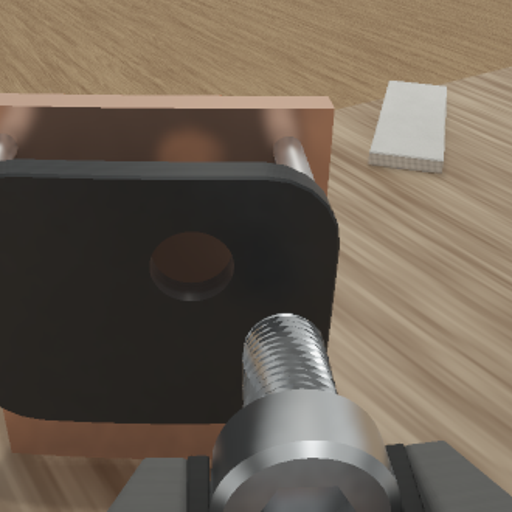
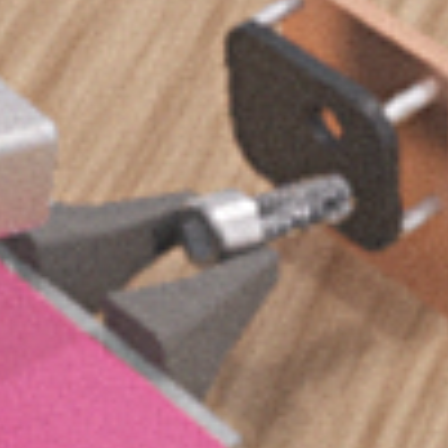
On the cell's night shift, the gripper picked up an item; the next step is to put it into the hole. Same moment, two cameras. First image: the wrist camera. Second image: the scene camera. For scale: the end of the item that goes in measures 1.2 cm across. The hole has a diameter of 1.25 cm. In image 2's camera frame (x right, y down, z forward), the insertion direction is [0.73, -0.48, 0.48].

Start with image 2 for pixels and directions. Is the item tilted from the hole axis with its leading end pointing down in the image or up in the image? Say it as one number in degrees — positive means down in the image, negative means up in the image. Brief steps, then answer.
Leading end at (336, 196)
30 mm back along its center line: (238, 226)
If it were straight, that would be at (243, 257)
The difference has a component of 28.5 px up in the image
At about 4.25 px/mm, that's 28.5 / 4.25 = 6.7 mm
Its back end leans asin(6.7 / 30) = 13° that way, so its leading end points down in the image
Answer: 13

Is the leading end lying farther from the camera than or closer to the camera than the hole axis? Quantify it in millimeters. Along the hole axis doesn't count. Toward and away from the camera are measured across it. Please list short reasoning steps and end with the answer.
Image 2: leading end at (336, 196), hole at (323, 126)
Image 1: leading end at (283, 348), hole at (191, 267)
Let g be the gap along the axis, d the offset away from image 2's camera, and s the offset downward in image 2
s ≈ 15.9 mm
In image 2 it looks 6.2 mm out along the axis: 0.87 g + 0.49 d - 0.01 s = 6.2
In image 1 it looks 12.9 mm across the axis (right is positive): -0.67 d + 0.74 s = 12.9
Solving: g = 8.3 mm, d = -1.7 mm
Answer: Closer, 1.7 mm

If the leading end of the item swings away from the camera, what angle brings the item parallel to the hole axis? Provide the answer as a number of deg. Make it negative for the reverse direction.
-8

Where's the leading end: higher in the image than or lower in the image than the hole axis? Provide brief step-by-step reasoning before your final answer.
Leading end at (336, 196), hole at (323, 126)
Gap along the axis ≈ 8.2 mm
Pushed straight in, it lands at (361, 180)
Its miss has a component of 65.5 px down in the image
Scale that way ≈ 4.13 px/mm
Offset = 65.5 / 4.13 = 15.9 mm
Answer: Lower
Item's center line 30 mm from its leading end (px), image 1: (298, 460)
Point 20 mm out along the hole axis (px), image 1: (194, 354)
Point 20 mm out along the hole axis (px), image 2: (261, 165)
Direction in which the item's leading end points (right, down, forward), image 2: [0.77, -0.24, 0.59]
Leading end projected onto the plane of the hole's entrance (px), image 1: (277, 314)
